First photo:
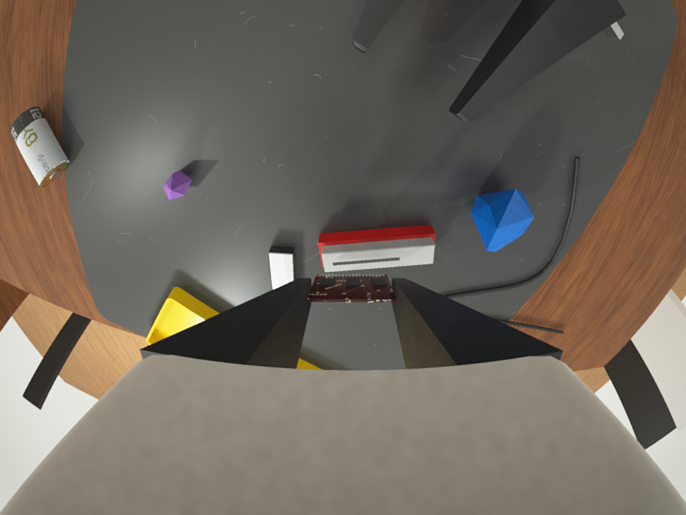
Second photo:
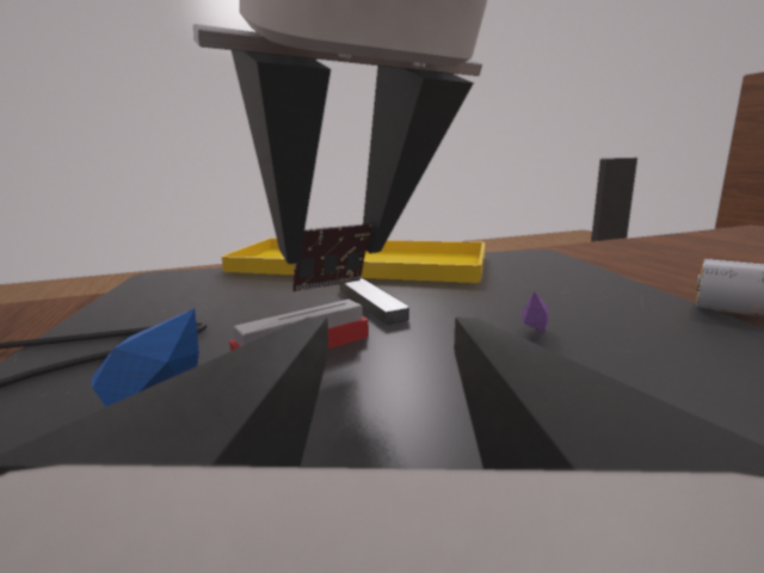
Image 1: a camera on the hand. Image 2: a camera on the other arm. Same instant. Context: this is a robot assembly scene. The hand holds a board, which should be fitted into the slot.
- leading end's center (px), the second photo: (327, 285)
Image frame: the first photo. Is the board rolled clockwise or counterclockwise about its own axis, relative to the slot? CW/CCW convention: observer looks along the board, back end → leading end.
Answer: clockwise
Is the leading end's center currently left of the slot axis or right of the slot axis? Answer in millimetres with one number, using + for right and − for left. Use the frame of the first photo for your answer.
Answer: -9.6
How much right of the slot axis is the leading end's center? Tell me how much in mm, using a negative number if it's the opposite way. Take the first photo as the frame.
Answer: -9.6
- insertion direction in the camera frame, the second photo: [0.03, 0.96, 0.28]
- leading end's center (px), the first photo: (351, 275)
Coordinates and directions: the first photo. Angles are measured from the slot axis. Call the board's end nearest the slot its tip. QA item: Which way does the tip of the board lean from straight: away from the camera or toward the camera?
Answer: The tip leans 21.8° away from the camera.
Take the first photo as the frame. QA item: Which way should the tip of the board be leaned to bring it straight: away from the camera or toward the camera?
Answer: The tip should be leaned 21.8° toward the camera.
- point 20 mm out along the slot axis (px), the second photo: (311, 277)
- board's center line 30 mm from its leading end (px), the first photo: (351, 294)
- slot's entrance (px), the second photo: (313, 311)
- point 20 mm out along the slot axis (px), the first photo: (368, 282)
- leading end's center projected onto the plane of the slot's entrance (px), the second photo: (329, 308)
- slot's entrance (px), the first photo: (366, 261)
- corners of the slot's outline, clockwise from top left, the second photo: (277, 318), (344, 303), (346, 304), (279, 320)
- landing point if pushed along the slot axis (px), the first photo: (351, 261)
